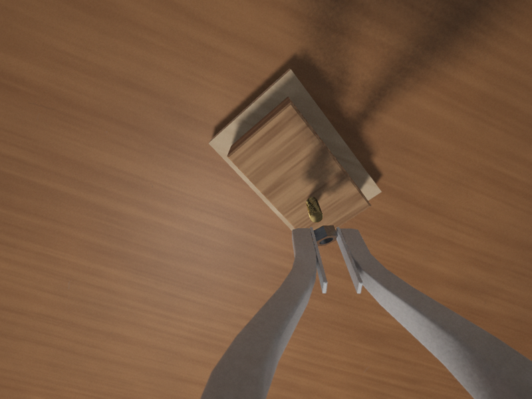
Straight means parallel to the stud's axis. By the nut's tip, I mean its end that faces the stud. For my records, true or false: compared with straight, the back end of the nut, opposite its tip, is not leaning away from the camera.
False
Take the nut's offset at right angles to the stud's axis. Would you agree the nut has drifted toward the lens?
No
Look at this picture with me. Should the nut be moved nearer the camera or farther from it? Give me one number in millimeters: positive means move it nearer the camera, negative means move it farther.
+3.1 mm
